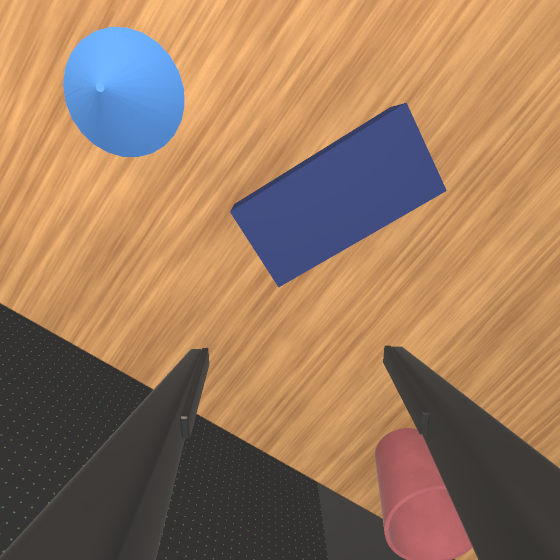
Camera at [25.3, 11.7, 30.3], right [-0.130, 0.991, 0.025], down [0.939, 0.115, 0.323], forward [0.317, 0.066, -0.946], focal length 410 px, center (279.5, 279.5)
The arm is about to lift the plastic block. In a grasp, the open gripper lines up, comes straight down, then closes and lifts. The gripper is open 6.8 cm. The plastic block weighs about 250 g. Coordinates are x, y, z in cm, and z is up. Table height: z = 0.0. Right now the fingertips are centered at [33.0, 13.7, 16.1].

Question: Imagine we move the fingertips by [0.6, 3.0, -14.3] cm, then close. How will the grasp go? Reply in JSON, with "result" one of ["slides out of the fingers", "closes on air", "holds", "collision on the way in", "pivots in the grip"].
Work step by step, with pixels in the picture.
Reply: Open fingertips: [277, 269] and [370, 269]
Their height above the table: 1.9 cm
Way in: a finger hits the plastic block at [274, 281].
Answer: {"result": "collision on the way in"}

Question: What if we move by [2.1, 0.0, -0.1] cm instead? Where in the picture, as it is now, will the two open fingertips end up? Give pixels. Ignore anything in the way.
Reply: [205, 399] and [372, 397]

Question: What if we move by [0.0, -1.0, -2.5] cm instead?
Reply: [194, 325] and [347, 323]

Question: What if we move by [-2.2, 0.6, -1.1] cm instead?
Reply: [233, 295] and [402, 293]

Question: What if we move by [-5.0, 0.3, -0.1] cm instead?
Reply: [227, 230] and [420, 229]

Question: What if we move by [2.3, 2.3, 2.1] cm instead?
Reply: [260, 447] and [447, 443]

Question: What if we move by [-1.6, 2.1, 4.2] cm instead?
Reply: [268, 388] and [506, 384]

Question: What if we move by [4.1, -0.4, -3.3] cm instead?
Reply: [204, 395] and [341, 392]

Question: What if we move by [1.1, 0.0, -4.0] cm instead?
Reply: [218, 335] and [357, 333]
